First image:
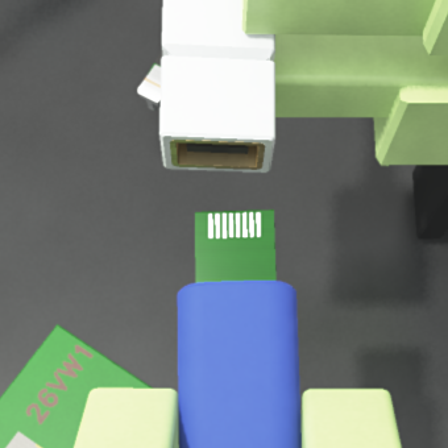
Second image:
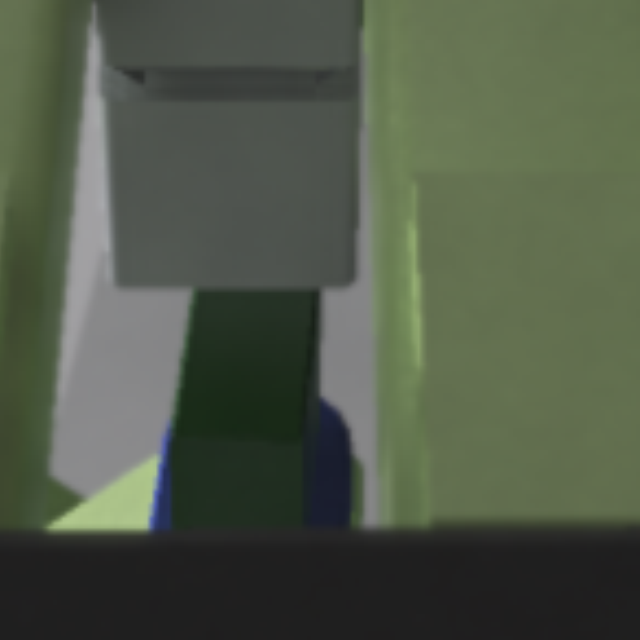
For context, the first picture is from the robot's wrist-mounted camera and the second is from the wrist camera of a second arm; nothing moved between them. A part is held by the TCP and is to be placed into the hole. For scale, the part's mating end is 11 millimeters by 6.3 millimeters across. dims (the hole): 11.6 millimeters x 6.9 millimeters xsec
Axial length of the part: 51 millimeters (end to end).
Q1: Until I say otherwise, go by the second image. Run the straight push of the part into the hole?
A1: Not yet. Roll the part 5° clockwise, as seen from its rear end. Move the part 3 mm away from the viewer. Then slide it straight in.

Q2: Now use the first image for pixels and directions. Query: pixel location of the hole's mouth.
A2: [217, 154]

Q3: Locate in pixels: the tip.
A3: [235, 218]

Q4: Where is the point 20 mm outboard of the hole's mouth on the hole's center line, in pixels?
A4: [215, 288]

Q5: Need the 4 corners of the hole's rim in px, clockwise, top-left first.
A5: [175, 142], [259, 145], [256, 166], [177, 164]

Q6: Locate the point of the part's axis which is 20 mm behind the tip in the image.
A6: [238, 355]

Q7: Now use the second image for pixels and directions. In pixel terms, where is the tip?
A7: [247, 348]

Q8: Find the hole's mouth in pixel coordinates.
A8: [235, 167]

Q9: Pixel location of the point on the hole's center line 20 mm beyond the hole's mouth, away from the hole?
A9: [239, 450]

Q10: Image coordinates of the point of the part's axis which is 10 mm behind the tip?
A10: [249, 489]

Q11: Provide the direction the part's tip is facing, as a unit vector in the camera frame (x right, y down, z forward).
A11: [0.01, -0.82, -0.57]

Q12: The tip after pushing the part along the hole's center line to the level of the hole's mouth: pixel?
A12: [245, 209]

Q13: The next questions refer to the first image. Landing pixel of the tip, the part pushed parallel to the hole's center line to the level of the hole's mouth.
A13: [236, 157]
